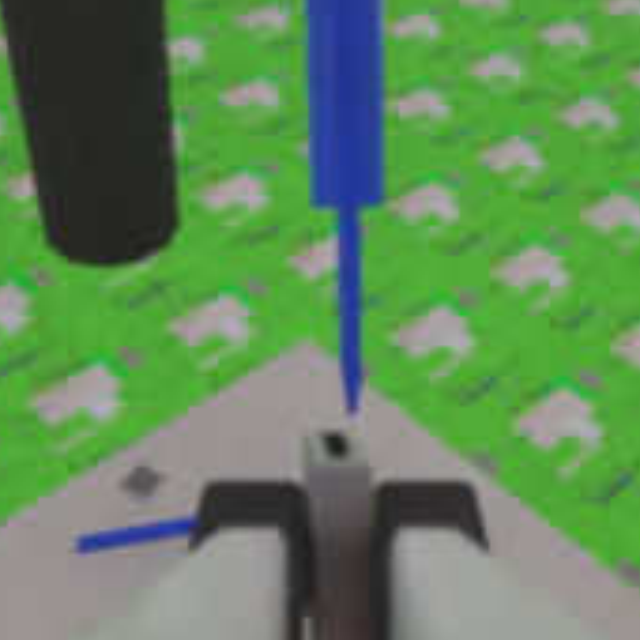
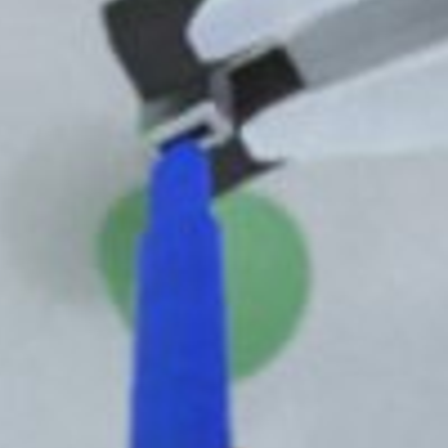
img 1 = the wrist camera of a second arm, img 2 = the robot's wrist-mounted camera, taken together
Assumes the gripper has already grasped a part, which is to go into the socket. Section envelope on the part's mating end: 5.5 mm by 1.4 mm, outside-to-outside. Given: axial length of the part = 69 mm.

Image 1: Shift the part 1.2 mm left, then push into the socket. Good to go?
No. Twist the part 3 degrees counterclockwise, as seen from its back end. Then make that move, and slide it straight in.

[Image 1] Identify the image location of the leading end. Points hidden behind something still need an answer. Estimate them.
(350,411)

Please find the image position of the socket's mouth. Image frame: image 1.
(336,444)

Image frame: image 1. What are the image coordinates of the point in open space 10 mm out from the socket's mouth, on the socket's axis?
(333,315)

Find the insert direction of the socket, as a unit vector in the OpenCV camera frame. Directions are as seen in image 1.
[0.02, 0.97, 0.24]

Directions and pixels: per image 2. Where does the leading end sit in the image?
(179,144)

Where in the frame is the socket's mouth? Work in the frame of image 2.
(185,139)

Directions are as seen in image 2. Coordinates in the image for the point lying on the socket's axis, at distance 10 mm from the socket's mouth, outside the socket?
(185,196)

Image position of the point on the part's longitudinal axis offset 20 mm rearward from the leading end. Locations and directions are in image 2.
(179,272)

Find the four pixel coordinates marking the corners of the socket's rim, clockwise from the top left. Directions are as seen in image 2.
(154,146), (205,119), (215,132), (164,159)

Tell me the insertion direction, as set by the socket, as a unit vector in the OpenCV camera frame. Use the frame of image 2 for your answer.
[0.00, -0.50, 0.87]

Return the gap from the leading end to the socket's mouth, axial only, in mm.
2.6

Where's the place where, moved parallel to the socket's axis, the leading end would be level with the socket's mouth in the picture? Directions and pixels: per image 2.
(179,130)

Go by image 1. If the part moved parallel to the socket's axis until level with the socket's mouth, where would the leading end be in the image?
(351,444)

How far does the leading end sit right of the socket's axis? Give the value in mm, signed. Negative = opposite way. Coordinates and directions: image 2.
-0.5

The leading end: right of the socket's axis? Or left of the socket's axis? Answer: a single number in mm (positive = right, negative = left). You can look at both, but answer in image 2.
-0.5
